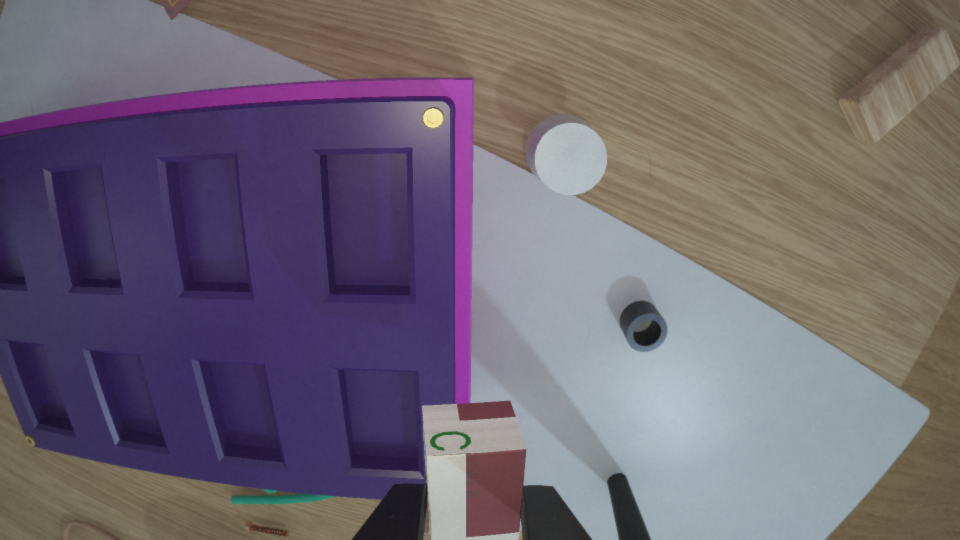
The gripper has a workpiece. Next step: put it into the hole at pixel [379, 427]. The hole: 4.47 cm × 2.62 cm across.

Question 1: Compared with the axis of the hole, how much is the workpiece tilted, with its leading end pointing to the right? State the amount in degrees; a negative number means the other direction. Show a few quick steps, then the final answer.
Leading end at (466, 463)
20 mm back along its center line: (475, 515)
If it were straight, that would be at (464, 516)
The difference has a component of 10.9 px to the right
At about 4.11 px/mm, that's 10.9 / 4.11 = 2.7 mm
Its back end leans asin(2.7 / 20) = 8° that way, so its leading end points to the left
Answer: -8
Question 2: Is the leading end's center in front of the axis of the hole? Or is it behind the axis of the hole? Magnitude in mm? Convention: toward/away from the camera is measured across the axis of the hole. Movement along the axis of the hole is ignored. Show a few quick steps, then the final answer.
Leading end at (466, 463), hole at (379, 427)
Gap along the axis ≈ 41.1 mm
Pushed straight in, it lands at (468, 383)
Its miss has a component of 57.6 px toward the viewer
Scale that way ≈ 2.34 px/mm
Offset = 57.6 / 2.34 = 24.6 mm
Answer: In front, 24.6 mm
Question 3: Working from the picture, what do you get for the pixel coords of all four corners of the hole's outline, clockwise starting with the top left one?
(336, 372), (412, 375), (418, 474), (350, 471)
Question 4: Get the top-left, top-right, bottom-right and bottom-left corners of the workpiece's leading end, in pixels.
(421, 405), (510, 399), (503, 511), (428, 517)
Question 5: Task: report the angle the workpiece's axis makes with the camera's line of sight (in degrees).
41°
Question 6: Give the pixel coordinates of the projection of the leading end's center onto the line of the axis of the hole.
(359, 508)
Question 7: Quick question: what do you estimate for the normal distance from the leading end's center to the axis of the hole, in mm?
37.3 mm
